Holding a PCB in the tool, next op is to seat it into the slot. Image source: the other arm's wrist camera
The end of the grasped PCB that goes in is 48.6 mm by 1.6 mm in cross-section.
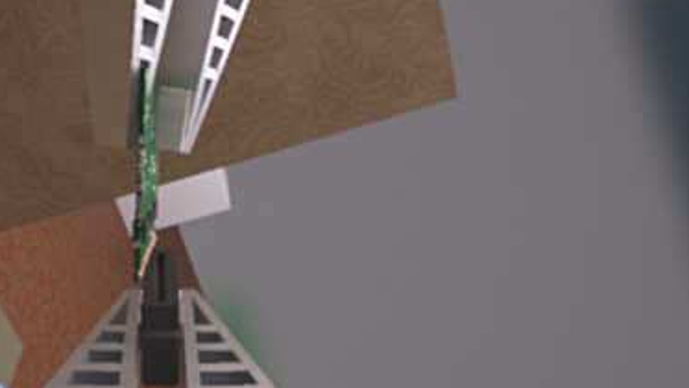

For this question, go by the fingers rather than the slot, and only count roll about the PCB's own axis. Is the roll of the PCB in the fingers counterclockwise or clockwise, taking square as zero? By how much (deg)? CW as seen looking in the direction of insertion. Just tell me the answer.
27 deg counterclockwise
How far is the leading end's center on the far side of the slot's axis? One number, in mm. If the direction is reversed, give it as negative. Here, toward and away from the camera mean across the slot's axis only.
1.8
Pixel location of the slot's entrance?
[160, 272]
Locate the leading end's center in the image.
[145, 259]
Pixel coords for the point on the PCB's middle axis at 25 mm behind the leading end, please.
[148, 175]
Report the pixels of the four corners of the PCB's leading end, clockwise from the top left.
[150, 240], [155, 241], [139, 282], [133, 281]
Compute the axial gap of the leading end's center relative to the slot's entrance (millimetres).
3.8
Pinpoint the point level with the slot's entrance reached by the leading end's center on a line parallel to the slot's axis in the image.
[145, 271]
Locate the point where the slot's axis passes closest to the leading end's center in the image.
[160, 260]
